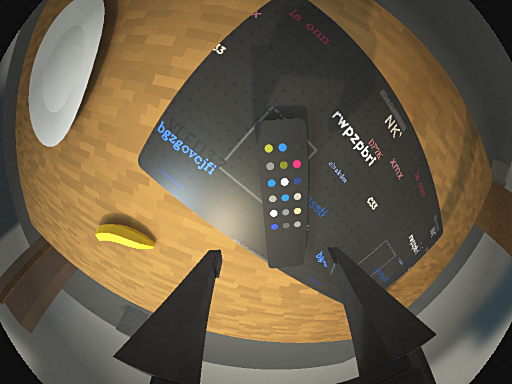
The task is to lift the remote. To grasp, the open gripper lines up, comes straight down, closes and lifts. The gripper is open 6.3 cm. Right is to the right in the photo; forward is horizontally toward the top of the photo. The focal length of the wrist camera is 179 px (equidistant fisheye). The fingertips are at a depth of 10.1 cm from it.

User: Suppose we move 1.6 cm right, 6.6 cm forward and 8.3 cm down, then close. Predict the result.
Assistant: It's held firmly, and lifts cleanly.

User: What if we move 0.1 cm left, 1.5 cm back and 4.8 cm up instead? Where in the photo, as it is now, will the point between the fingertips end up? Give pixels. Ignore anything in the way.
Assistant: [276, 341]

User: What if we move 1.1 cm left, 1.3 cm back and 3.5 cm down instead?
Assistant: [256, 237]

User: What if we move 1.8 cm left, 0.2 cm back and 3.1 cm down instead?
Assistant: [247, 228]

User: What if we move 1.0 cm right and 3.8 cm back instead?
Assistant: [285, 290]
